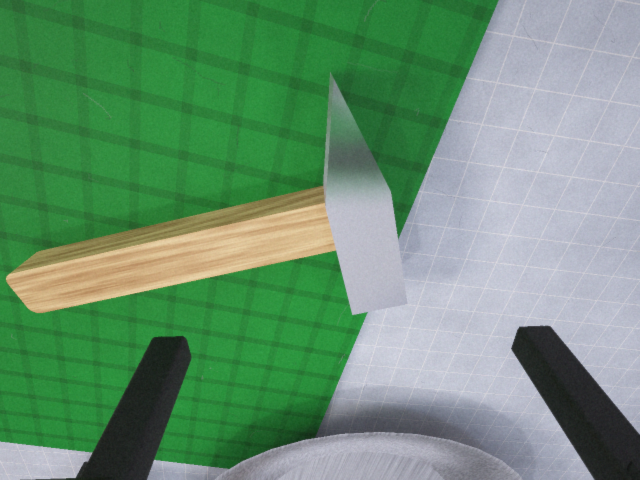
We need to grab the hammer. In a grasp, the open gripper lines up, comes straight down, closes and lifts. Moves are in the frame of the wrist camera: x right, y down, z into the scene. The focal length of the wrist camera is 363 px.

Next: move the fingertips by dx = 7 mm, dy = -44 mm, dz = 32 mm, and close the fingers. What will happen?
The fingers miss it, and close on air.

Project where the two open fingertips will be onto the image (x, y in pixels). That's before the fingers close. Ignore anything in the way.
(240, 201) and (483, 195)

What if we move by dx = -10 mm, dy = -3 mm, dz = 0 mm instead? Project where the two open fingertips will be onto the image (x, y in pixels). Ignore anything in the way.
(154, 333) and (474, 324)

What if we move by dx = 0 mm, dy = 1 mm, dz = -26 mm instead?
(147, 385) and (574, 372)

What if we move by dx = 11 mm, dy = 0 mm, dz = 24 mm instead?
(245, 323) and (504, 316)

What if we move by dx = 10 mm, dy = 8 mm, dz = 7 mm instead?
(230, 363) and (530, 354)

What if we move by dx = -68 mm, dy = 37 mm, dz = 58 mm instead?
(84, 390) and (289, 384)

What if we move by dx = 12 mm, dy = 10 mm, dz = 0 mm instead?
(232, 378) and (551, 369)
